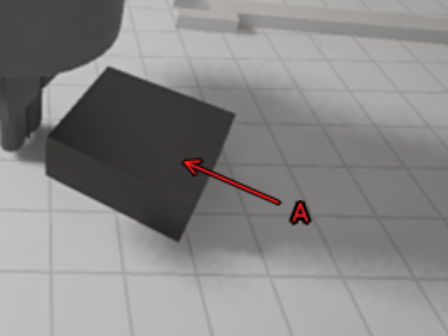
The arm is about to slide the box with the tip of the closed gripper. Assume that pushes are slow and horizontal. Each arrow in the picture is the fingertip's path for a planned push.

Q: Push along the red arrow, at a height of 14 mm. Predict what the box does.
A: It slides along with almost no turn.
